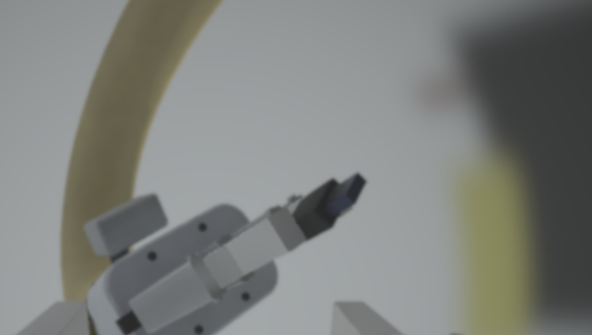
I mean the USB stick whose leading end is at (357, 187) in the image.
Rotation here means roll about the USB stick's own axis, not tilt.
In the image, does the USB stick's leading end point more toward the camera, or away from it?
toward
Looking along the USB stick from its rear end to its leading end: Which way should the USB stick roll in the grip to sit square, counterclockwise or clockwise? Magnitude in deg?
20° counterclockwise
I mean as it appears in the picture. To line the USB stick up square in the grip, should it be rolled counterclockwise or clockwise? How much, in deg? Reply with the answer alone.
20° clockwise
